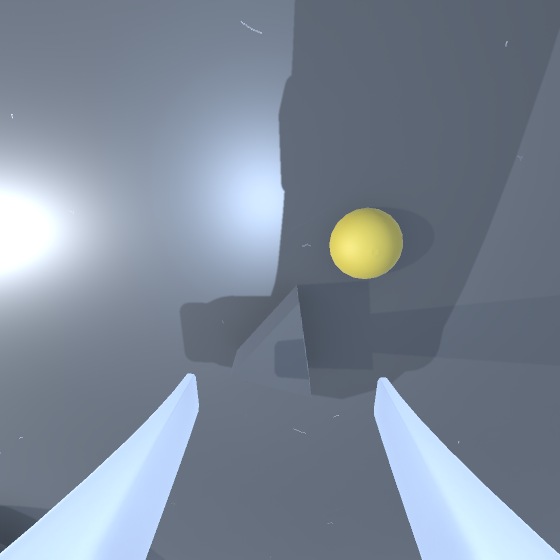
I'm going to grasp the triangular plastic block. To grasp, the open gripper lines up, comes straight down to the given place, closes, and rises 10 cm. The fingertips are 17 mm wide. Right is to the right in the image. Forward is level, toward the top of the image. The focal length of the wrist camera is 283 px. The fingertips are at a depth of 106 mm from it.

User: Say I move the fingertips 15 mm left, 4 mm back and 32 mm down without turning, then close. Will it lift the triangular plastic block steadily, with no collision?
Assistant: Yes.

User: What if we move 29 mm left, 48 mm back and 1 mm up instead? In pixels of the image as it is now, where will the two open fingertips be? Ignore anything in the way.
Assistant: [141, 480] and [296, 485]

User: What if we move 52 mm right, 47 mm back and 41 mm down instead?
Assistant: [318, 409] and [438, 412]

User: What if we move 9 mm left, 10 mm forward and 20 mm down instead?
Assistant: [188, 339] and [343, 342]

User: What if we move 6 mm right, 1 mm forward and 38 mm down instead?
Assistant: [231, 337] and [364, 339]
